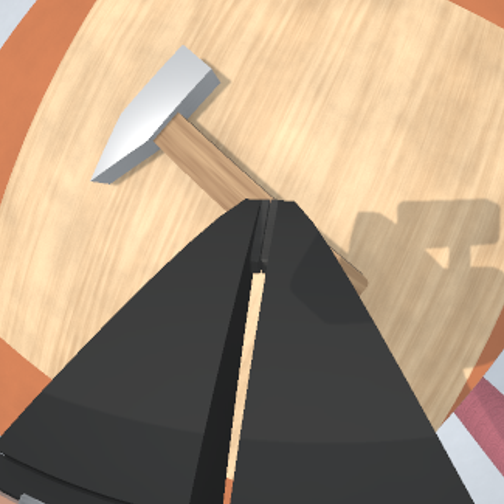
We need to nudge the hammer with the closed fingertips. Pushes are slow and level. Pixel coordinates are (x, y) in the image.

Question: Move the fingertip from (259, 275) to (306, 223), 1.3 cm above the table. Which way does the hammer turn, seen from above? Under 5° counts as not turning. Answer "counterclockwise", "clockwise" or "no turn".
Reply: counterclockwise
